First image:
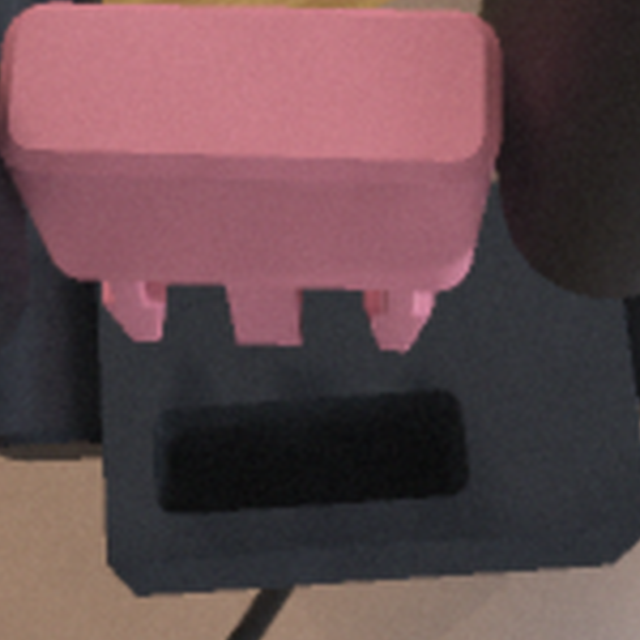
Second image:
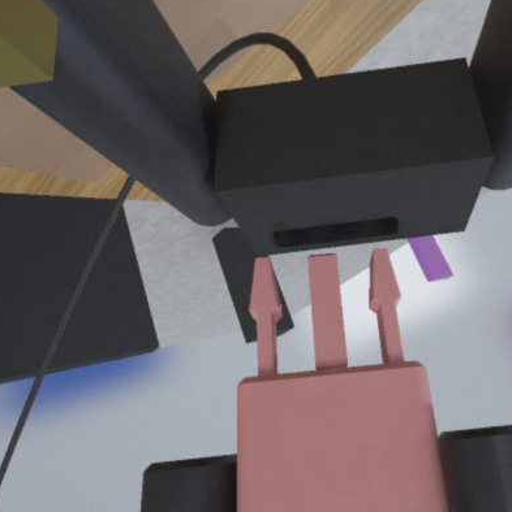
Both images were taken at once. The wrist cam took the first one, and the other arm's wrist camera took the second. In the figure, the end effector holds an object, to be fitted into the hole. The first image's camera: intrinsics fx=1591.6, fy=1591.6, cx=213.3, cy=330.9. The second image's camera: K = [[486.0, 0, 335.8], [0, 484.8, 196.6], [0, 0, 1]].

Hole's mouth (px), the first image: (309, 451)
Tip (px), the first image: (271, 299)
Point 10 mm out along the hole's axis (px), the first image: (307, 423)
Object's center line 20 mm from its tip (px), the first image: (260, 208)
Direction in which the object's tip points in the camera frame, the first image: [0.07, 0.29, 0.95]
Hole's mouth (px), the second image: (334, 233)
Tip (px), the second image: (321, 260)
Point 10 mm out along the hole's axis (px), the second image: (339, 281)
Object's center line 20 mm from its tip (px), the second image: (332, 382)
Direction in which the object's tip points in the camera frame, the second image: [-0.10, -0.89, 0.45]
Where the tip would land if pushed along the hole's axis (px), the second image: (317, 212)
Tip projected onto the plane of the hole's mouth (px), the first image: (275, 332)
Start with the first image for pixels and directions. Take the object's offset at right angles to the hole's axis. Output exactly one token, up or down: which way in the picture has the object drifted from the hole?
up
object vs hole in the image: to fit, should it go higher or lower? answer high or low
low
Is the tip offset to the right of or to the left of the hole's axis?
Left
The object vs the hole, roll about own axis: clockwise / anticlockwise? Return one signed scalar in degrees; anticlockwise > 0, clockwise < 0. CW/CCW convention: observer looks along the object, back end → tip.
-7
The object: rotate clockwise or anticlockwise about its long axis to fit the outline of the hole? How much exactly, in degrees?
7 deg anticlockwise
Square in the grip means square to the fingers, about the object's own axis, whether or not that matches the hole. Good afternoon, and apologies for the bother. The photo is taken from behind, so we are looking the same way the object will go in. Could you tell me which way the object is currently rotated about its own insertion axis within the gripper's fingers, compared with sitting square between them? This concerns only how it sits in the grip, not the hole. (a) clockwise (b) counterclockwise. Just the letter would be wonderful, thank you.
a
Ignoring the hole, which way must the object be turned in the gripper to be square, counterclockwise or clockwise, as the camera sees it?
It must be turned counterclockwise in the gripper.
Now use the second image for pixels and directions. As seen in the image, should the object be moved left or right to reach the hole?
Right
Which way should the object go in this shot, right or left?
It should go right.
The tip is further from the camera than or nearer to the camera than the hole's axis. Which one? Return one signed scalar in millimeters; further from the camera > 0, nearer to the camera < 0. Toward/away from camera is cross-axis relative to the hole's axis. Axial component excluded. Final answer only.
-10.4
